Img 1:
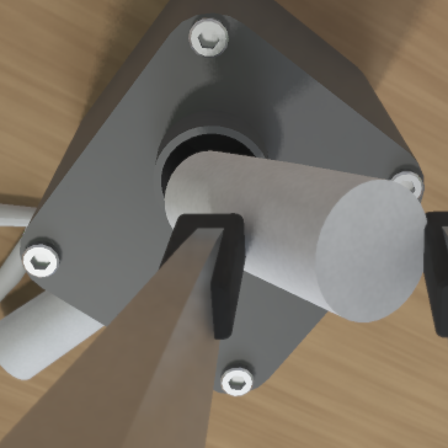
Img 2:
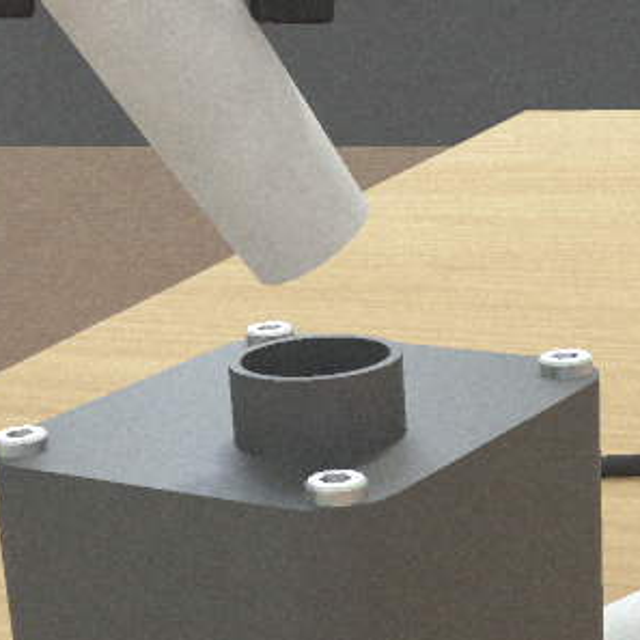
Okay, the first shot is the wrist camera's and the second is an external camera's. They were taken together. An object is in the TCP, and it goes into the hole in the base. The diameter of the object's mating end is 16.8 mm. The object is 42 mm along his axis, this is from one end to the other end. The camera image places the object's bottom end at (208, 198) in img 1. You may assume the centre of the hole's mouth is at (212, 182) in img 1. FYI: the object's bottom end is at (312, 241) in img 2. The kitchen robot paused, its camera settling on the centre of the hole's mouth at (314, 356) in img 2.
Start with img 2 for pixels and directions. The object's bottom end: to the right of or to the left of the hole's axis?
Right

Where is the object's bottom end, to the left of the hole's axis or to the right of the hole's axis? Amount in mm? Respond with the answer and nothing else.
Right, 1 mm

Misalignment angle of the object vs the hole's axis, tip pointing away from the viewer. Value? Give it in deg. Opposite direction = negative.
12

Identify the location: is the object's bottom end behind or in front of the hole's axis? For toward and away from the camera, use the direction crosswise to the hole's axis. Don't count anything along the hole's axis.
In front

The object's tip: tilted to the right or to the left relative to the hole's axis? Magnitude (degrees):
Right, 29°

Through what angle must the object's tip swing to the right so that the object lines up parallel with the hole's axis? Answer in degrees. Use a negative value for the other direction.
-29
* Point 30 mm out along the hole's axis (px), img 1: (210, 254)
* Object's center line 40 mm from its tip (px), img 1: (363, 248)
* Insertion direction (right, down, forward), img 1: [-0.10, -0.40, 0.91]
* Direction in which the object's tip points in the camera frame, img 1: [-0.59, -0.18, 0.79]
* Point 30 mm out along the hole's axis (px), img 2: (297, 96)
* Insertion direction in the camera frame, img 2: [0.09, 0.93, 0.37]
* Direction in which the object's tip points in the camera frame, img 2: [0.57, 0.69, 0.45]
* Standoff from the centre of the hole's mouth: 14 mm
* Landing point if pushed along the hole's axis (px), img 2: (320, 361)
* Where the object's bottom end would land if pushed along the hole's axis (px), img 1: (209, 169)

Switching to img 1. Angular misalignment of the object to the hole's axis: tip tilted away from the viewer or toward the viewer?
Away
